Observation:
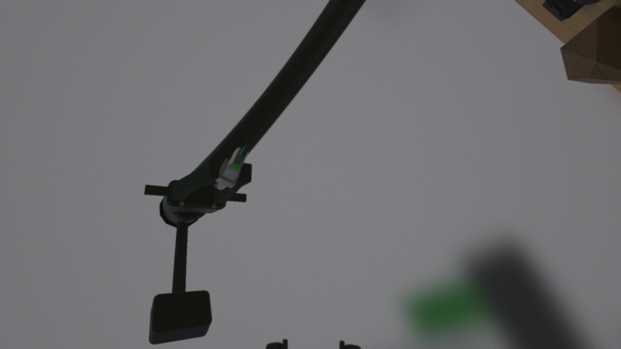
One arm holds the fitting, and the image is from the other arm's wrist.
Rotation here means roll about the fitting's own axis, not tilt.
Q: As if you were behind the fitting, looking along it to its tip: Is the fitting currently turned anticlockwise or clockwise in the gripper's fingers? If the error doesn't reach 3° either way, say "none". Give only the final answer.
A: Anticlockwise

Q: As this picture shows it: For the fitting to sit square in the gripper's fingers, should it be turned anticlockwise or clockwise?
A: Anticlockwise

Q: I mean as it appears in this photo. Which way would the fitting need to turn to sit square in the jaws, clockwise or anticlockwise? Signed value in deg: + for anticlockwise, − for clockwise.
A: 22
